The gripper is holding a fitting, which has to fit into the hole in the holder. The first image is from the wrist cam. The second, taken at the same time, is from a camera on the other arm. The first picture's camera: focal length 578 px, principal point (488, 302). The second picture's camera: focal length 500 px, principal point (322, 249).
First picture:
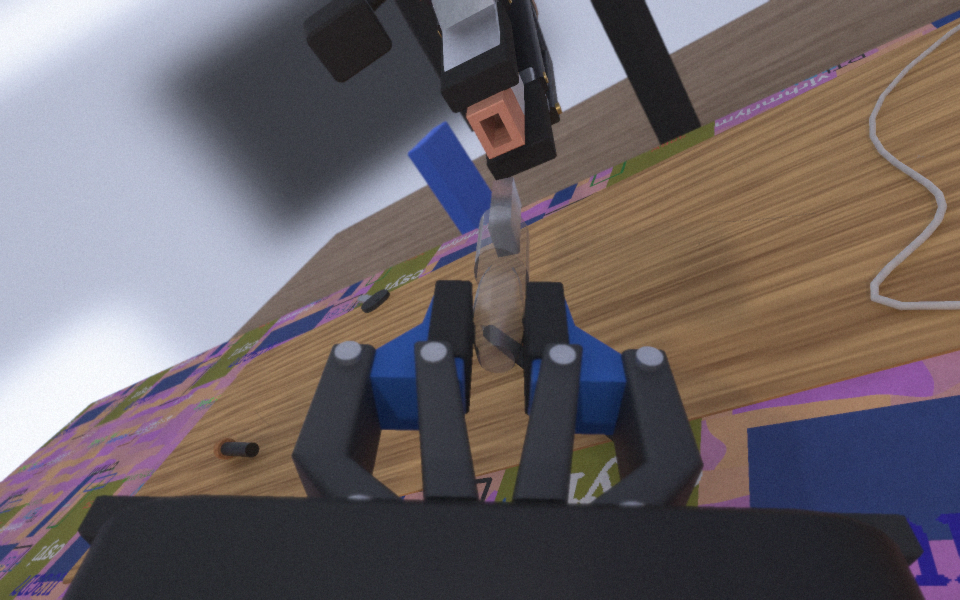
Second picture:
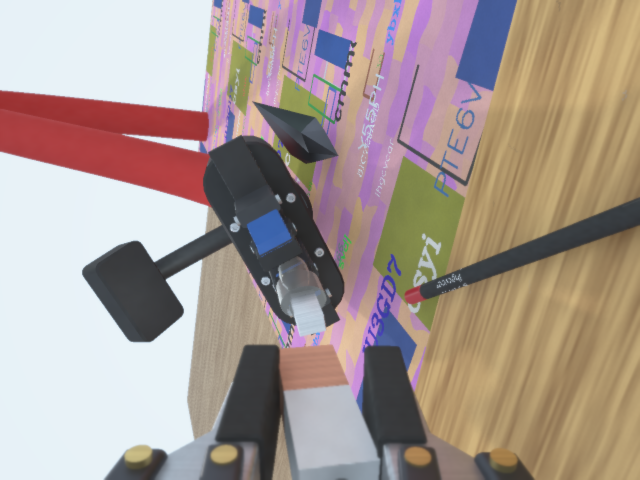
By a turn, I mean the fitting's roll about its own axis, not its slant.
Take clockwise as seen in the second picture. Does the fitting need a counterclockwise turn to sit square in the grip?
Yes
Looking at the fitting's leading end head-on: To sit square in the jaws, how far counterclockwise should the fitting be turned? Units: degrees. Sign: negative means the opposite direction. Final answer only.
16
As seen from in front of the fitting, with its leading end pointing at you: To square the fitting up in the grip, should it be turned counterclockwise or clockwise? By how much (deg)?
Counterclockwise, 16 degrees
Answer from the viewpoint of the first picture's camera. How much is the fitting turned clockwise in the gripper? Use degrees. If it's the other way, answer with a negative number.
-16
